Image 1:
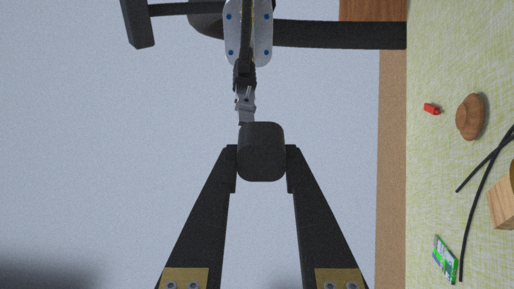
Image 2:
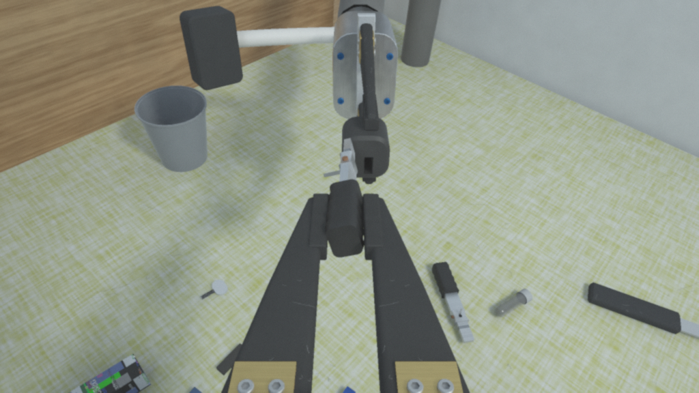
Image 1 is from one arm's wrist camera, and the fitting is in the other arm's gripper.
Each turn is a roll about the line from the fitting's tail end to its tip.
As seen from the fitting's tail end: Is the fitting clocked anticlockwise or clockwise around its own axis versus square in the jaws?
anticlockwise
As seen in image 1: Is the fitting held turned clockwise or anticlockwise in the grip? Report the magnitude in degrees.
clockwise, 15°
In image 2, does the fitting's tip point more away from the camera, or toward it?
away
